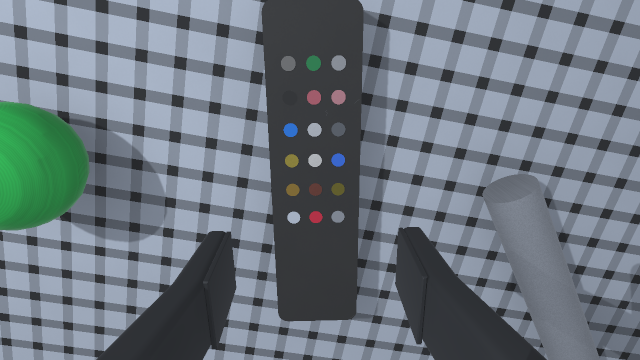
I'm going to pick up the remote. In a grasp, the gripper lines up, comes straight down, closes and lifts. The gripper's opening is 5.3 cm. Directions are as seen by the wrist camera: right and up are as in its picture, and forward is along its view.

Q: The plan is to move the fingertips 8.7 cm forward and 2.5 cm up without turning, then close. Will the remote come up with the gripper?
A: Yes
